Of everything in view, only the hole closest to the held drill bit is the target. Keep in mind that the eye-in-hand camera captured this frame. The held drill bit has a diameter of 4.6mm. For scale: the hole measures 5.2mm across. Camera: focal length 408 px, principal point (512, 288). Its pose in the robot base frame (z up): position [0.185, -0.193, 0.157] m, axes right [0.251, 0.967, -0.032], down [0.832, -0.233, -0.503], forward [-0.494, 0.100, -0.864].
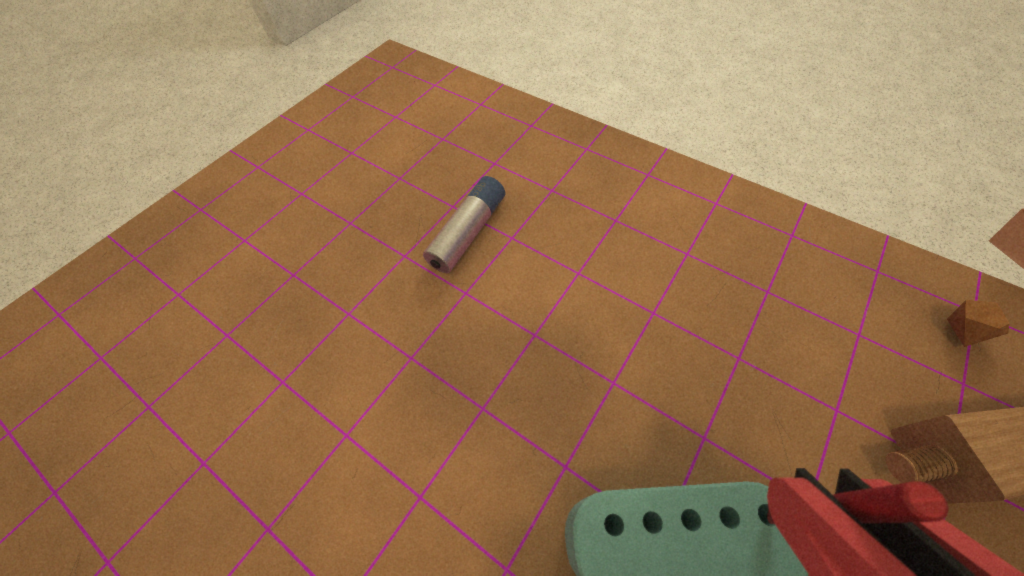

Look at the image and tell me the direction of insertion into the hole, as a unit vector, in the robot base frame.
[0.00, 0.00, -1.00]
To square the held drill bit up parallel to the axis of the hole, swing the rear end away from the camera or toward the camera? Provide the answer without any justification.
away
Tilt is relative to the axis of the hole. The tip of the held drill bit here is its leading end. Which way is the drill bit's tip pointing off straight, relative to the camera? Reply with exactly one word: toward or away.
away
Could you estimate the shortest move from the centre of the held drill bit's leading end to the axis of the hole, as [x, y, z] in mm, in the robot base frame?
[0.0, 0.0, 0.0]
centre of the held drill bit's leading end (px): (772, 514)
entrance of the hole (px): (768, 514)
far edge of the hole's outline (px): (778, 514)
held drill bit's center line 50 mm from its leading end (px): (867, 506)
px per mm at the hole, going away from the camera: 3.8
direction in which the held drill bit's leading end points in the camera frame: [0.23, 0.49, 0.84]
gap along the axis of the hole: 2 mm
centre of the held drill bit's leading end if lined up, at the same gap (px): (772, 514)
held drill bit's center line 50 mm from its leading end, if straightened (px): (939, 507)
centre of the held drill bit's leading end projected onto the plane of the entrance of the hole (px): (768, 514)
